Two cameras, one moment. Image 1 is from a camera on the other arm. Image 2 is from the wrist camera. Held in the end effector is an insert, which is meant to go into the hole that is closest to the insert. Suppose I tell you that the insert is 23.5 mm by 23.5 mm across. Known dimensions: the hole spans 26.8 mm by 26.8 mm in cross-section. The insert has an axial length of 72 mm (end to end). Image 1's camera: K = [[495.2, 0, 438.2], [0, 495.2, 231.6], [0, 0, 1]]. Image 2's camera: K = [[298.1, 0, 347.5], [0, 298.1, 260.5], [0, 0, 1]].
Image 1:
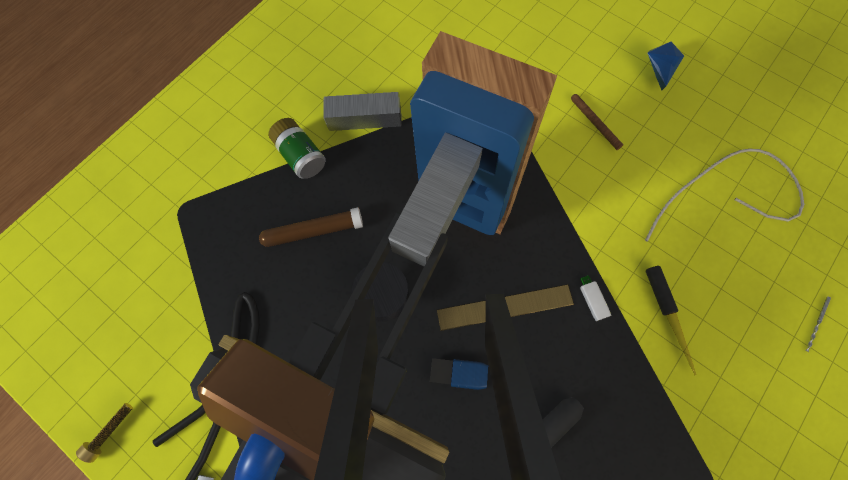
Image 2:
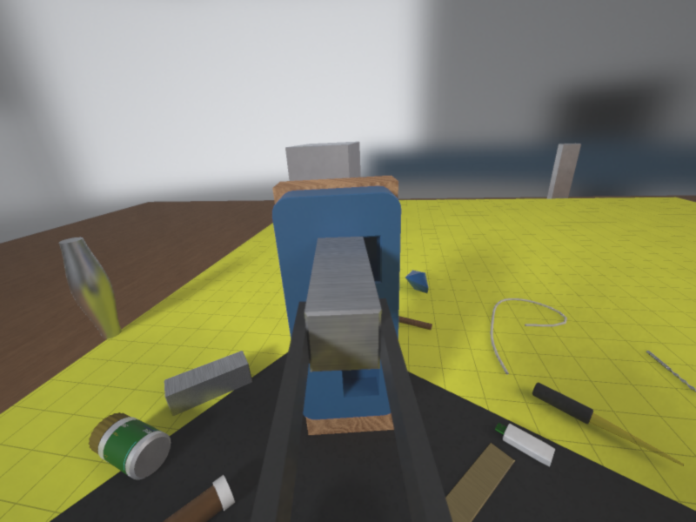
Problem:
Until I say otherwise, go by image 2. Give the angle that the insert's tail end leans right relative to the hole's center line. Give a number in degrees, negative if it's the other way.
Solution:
0

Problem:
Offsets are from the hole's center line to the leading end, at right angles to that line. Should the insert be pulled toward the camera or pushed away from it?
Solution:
pushed

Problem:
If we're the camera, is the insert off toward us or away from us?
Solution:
toward us

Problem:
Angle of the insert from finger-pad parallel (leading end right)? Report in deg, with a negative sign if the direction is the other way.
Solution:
0
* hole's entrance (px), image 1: [475, 156]
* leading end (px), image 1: [463, 149]
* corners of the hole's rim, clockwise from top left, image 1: [455, 136], [498, 154], [493, 175], [454, 158]
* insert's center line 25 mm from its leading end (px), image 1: [445, 183]
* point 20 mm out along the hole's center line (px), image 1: [461, 184]
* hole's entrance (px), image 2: [355, 261]
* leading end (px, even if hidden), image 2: [341, 257]
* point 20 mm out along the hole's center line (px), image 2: [358, 277]
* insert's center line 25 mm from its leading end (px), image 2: [341, 277]
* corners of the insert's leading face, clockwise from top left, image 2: [319, 238], [361, 237], [361, 274], [322, 276]
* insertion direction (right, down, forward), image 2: [-0.04, -0.39, 0.92]
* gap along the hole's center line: 0.1 mm
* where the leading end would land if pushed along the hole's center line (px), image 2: [341, 257]
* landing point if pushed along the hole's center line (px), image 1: [463, 148]
